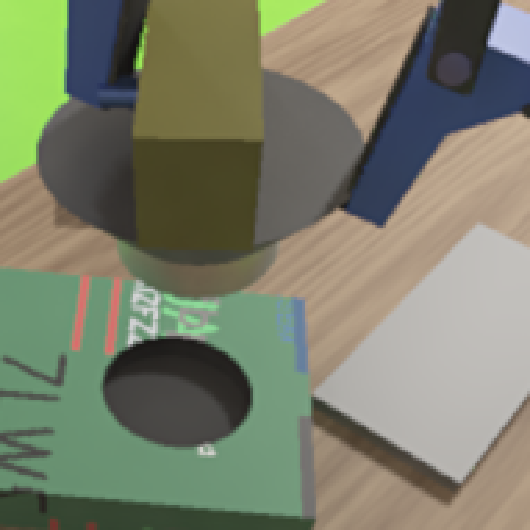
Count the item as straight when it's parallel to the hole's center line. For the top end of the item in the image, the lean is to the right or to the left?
left
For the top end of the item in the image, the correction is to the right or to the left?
right
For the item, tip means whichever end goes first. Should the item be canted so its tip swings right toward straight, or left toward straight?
Left
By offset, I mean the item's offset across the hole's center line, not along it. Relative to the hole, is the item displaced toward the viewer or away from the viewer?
Toward the viewer
